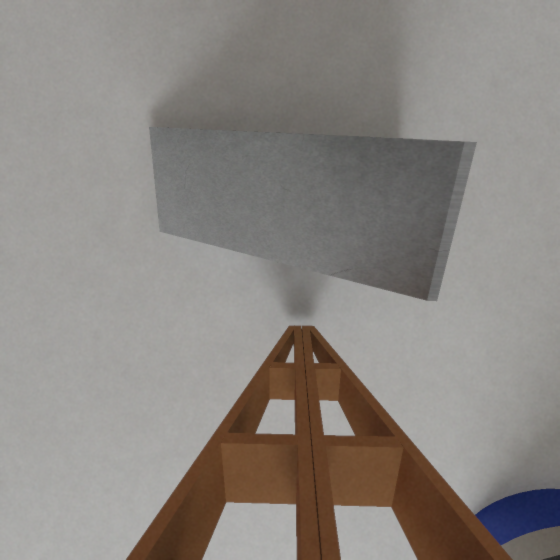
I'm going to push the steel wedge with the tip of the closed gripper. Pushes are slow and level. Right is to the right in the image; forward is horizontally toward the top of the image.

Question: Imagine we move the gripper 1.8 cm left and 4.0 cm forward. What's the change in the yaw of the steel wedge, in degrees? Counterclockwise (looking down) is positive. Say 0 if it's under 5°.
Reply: -24

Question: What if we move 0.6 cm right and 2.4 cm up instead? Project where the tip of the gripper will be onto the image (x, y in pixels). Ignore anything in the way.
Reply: [327, 379]
